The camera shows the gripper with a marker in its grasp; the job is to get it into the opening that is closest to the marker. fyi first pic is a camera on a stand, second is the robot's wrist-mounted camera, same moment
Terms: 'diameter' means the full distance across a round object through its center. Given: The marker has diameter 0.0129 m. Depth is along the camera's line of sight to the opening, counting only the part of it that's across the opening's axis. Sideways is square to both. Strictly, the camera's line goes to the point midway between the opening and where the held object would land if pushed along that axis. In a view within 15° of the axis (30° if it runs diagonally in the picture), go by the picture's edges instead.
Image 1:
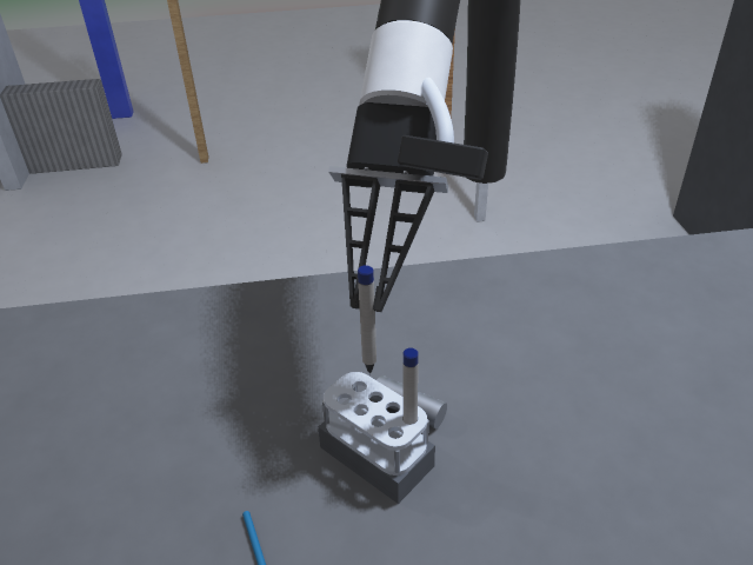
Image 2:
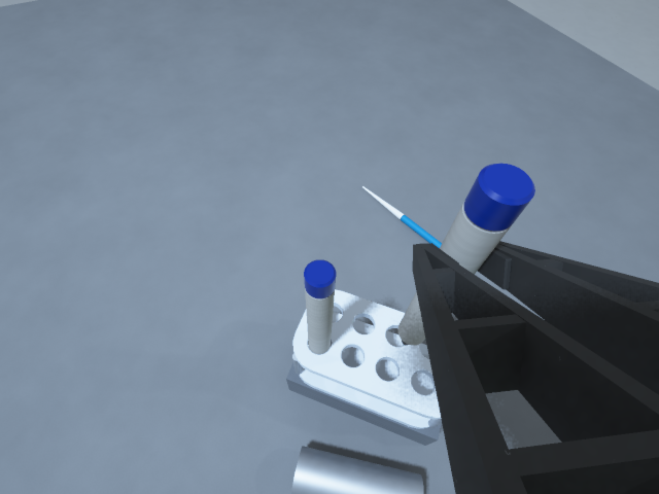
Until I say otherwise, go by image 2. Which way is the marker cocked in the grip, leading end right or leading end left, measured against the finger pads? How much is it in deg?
0°
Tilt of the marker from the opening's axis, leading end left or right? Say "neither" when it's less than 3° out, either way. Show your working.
Leading end at [403, 344]
50 mm back along its center line: [429, 303]
If it were straight, that would be at [428, 301]
The difference has a component of 2.1 px right
At about 2.71 px/mm, that's 2.1 / 2.71 = 0.8 mm
Its top leans asin(0.8 / 50) = 1° that way, so its leading end points left
=> neither
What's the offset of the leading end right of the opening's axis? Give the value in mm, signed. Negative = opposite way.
0.9
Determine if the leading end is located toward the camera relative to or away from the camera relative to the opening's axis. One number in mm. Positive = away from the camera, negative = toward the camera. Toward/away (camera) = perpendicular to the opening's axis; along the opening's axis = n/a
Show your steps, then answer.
Image 2: leading end at [403, 344], opening at [387, 368]
Image 1: leading end at [370, 375], opening at [375, 396]
Let g be the gap along the axis, d the offset away from image 2's camera, and s the offset to the right in image 2
s ≈ 0.9 mm
In image 2 it looks 14.2 mm out along the axis: 0.31 g + 0.95 d - 0.01 s = 14.2
In image 1 it looks 19.5 mm out along the axis: 0.67 g - 0.42 d + 0.61 s = 19.5
Solving: g = 31.3 mm, d = 4.8 mm
=> 4.8
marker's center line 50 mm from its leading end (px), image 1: [368, 333]
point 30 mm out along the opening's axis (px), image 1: [374, 374]
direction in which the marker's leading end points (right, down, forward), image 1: [0.03, 0.80, 0.60]
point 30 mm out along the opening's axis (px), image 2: [397, 351]
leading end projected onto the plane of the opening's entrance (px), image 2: [393, 362]
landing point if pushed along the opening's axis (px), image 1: [371, 398]
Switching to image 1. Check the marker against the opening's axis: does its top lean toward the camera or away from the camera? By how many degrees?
away, 1°
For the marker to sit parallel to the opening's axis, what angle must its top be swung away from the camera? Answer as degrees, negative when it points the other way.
-1
